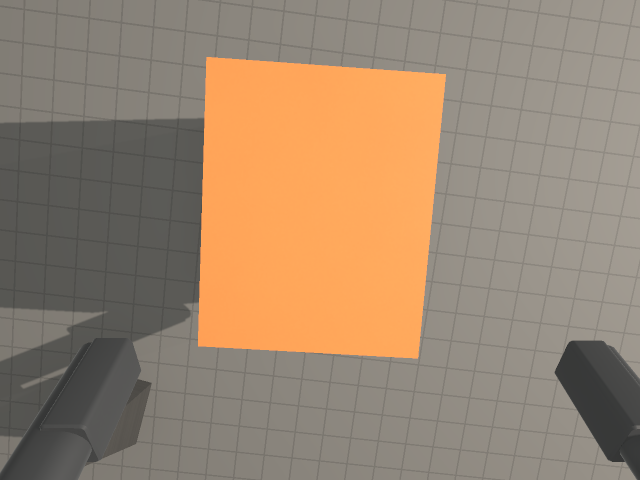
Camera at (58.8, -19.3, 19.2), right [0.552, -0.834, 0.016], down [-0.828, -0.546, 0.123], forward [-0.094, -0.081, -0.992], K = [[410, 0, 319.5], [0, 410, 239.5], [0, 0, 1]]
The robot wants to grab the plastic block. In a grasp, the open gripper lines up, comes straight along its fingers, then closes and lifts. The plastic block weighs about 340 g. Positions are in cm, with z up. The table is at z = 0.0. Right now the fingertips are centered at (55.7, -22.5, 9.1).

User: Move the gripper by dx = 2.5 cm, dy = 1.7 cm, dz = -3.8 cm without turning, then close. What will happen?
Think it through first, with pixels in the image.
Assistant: Open fingertips: (178, 224) and (497, 227)
Their height above the table: 5.2 cm
Way in: clear.
The fingers overlap it by 3.8 cm from their tips.
Width at the pads: 5.9 cm
Once gripped, the pads press on it head-on.
Weight: about 340 g
Center of mass: (316, 207)
The pads can hold that.
Answer: It's held firmly, and lifts cleanly.
